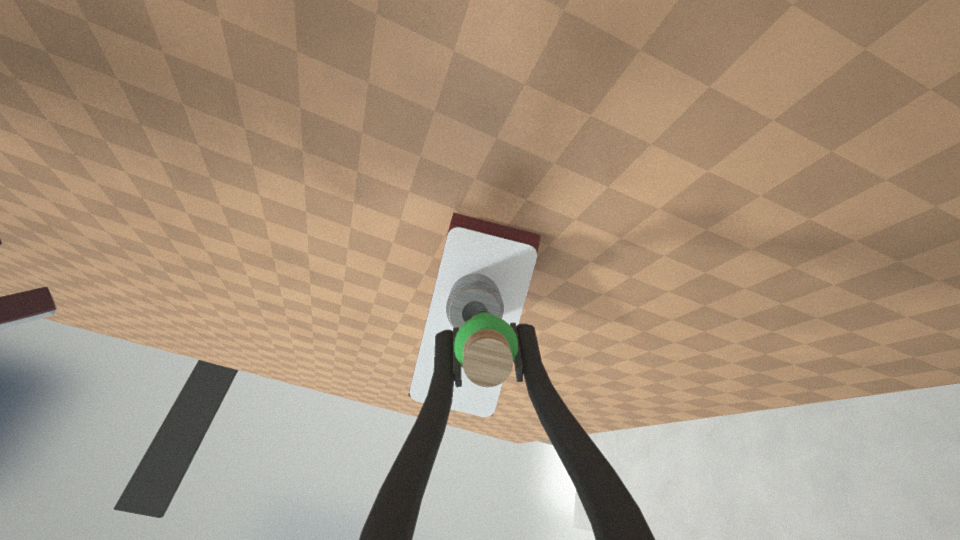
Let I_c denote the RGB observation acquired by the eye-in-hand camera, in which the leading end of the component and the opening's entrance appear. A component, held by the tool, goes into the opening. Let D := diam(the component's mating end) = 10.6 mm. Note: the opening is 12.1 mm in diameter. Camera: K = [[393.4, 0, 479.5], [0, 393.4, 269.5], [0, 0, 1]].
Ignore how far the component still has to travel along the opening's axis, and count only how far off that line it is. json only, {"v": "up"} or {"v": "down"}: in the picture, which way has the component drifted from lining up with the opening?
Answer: {"v": "down"}
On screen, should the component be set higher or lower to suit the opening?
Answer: higher
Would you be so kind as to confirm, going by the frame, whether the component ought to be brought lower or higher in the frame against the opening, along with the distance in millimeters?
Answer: Higher, 1.1 mm
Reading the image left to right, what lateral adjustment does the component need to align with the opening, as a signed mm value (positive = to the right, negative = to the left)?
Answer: -3.7 mm
